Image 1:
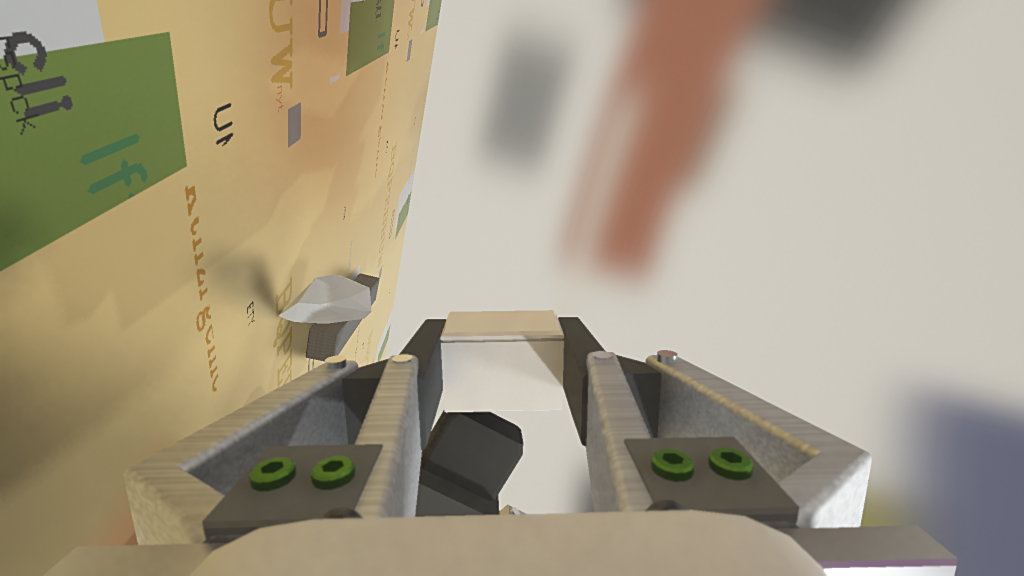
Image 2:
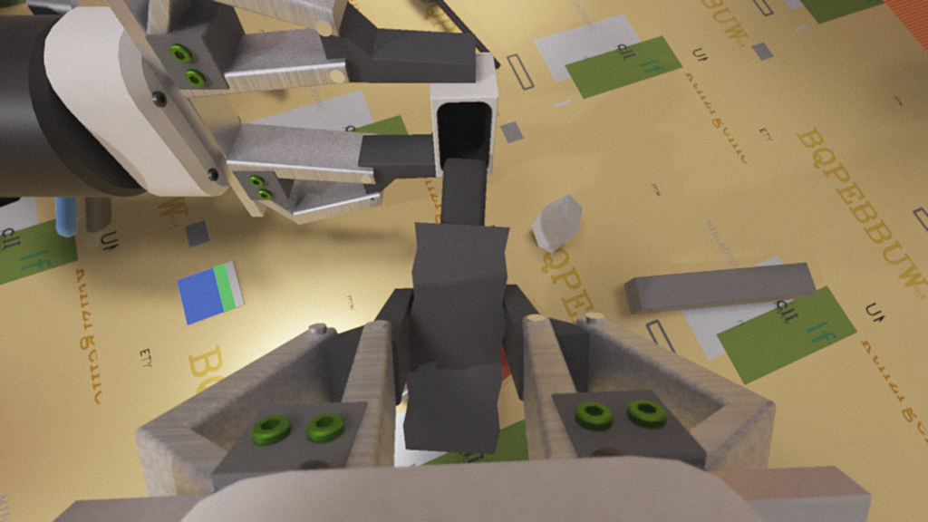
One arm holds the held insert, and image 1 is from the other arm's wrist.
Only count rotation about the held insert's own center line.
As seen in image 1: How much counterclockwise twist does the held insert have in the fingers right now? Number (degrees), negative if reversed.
0
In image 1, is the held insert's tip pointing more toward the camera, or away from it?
toward
